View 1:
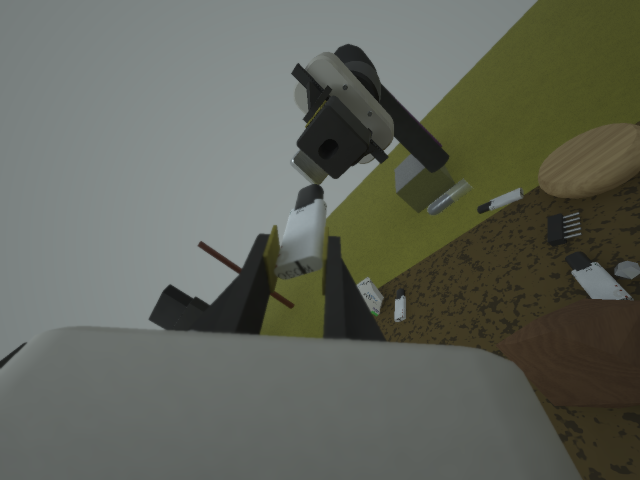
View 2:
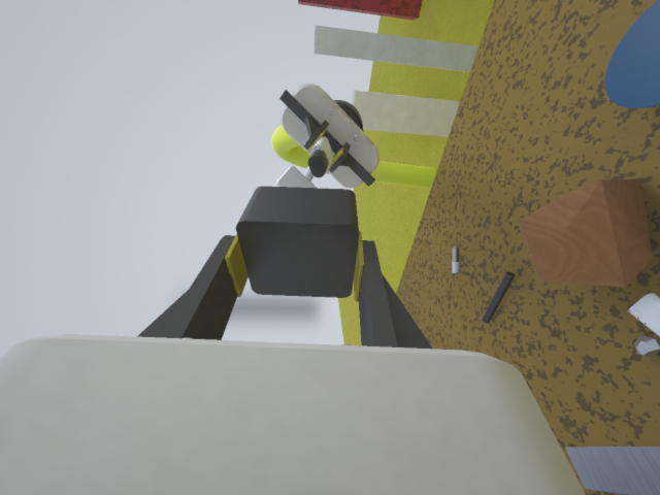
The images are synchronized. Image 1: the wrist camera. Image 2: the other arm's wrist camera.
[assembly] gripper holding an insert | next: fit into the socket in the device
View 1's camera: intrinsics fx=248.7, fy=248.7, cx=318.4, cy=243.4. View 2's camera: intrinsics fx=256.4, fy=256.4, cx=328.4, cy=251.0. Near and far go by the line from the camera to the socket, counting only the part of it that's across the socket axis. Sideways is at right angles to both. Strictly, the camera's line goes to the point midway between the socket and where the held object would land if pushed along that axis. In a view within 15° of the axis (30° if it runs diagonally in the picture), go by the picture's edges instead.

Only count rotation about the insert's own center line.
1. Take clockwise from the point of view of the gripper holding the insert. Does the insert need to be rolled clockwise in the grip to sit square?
yes

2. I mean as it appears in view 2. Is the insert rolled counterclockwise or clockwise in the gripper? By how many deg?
25.9° clockwise

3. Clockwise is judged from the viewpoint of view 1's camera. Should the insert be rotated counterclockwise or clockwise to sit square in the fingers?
clockwise
